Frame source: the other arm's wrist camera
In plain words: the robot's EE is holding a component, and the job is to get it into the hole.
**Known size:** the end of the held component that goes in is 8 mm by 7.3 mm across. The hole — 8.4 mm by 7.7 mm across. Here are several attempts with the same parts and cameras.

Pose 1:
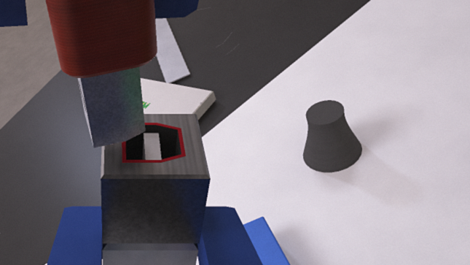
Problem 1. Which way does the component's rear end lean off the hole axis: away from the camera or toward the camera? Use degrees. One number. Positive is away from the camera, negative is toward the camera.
-2
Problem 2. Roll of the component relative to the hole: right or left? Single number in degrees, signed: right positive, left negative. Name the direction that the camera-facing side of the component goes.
11
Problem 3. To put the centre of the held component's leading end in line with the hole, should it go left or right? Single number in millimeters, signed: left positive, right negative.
-5
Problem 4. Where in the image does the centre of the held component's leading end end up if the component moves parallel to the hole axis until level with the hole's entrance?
(115, 141)
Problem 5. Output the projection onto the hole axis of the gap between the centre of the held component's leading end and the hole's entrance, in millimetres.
3 mm

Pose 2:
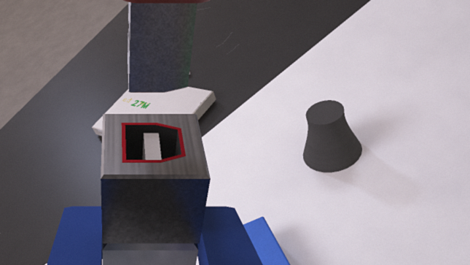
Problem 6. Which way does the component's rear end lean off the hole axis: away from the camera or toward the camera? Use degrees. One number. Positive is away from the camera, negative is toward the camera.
0
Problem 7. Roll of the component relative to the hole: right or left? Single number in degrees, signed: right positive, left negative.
0
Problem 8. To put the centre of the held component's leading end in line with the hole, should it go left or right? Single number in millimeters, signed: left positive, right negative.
0
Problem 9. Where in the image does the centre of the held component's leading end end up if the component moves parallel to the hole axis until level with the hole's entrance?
(152, 141)
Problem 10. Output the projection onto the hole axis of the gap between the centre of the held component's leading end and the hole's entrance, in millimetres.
10 mm

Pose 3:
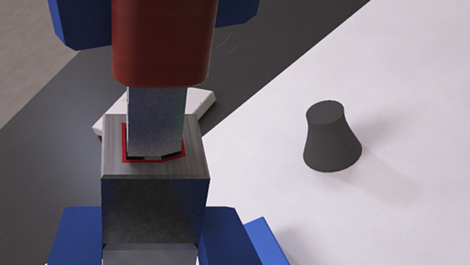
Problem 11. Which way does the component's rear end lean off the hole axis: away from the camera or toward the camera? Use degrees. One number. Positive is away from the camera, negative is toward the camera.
0
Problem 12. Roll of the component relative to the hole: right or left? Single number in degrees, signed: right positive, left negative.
0
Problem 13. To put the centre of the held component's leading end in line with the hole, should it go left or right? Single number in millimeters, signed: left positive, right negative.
0
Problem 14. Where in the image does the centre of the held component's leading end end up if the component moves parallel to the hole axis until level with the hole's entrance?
(152, 142)
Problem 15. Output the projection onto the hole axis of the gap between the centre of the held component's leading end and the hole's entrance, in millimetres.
0 mm

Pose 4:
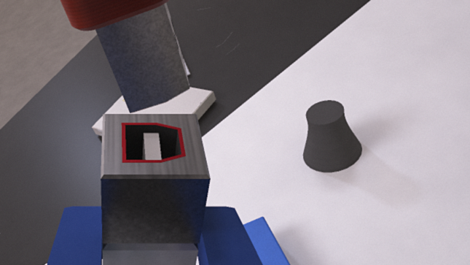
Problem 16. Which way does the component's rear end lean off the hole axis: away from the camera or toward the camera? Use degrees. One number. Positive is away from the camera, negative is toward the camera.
-3
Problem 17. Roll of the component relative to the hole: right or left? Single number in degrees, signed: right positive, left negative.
0
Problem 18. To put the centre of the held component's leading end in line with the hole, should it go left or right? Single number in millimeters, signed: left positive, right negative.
0
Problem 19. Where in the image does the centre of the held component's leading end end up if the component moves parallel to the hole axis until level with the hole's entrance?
(153, 159)
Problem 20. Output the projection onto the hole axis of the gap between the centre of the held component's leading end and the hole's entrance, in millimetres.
11 mm

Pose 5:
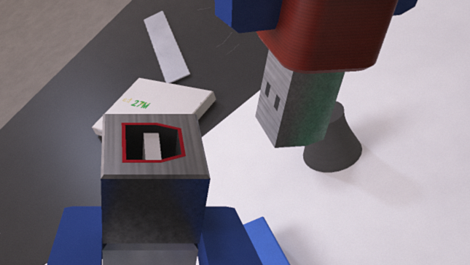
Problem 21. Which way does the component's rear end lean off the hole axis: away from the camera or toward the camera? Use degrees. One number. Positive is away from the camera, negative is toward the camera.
2
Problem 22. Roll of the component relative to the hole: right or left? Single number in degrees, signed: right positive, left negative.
6
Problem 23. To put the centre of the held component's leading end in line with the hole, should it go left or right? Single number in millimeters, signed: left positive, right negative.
18
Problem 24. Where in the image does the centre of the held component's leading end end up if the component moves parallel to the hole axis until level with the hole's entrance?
(286, 142)
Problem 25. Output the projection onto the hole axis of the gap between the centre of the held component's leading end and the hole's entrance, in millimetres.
2 mm

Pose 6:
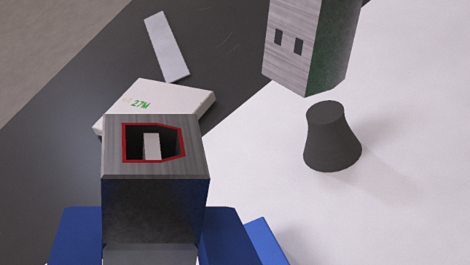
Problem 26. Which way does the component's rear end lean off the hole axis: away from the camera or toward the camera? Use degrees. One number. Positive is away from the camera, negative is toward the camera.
3
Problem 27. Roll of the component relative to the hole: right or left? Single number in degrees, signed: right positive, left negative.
25
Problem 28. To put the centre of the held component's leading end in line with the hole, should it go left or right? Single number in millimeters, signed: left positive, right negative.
18
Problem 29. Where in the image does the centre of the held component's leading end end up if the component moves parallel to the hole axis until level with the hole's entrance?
(285, 146)
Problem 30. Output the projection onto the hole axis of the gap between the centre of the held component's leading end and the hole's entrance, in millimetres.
10 mm

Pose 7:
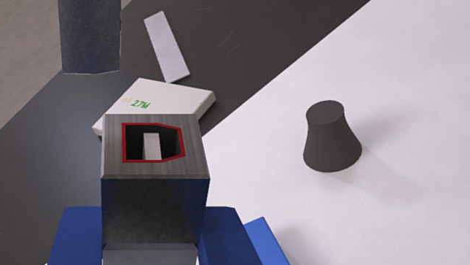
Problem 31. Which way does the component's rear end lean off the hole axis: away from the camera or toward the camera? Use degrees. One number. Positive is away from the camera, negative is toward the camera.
0
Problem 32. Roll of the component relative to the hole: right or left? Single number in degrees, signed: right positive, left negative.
-2
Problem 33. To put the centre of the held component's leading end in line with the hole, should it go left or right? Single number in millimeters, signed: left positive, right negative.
-8
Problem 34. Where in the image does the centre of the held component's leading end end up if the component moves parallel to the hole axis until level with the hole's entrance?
(95, 123)
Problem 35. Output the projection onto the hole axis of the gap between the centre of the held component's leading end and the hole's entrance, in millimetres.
10 mm

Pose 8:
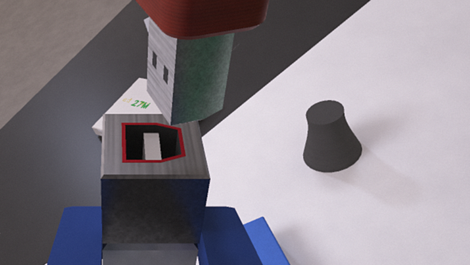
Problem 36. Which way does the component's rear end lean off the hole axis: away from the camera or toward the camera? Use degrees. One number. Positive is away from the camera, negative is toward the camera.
-1
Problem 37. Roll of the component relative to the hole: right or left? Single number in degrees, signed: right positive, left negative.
18
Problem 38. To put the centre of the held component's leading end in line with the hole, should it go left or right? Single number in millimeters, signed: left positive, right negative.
4
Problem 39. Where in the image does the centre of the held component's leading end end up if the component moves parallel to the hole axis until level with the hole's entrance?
(179, 158)
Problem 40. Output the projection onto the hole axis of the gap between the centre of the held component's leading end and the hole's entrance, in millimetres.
9 mm
